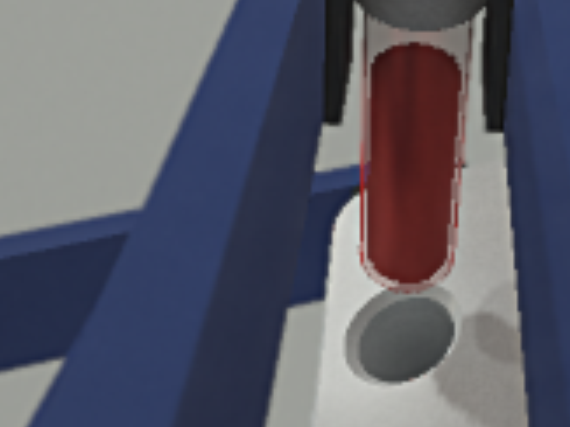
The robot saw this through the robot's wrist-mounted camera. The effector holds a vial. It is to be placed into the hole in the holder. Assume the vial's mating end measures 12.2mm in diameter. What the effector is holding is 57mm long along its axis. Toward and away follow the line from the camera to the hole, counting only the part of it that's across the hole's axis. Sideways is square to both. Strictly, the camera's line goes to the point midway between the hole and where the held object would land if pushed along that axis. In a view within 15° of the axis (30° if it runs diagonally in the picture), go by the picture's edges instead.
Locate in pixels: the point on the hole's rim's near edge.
[420, 367]

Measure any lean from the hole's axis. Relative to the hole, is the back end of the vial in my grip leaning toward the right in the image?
Yes

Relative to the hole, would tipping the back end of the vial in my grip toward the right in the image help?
No

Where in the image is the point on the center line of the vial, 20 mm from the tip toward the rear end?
[412, 146]

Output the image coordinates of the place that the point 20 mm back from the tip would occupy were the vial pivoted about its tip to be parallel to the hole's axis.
[351, 153]

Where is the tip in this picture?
[406, 259]

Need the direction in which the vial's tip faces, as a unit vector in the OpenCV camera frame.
[-0.05, 0.78, 0.62]

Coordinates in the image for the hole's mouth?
[402, 332]

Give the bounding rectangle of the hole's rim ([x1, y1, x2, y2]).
[354, 290, 450, 376]

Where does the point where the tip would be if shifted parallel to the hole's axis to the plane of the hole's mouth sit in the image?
[430, 304]

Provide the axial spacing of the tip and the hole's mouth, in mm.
9

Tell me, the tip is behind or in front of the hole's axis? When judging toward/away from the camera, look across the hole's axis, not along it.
Behind

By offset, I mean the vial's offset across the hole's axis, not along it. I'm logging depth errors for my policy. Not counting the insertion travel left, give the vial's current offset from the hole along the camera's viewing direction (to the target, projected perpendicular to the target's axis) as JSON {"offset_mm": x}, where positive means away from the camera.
{"offset_mm": 2}

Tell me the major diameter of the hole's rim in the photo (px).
104

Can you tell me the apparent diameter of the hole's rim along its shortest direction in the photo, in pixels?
77
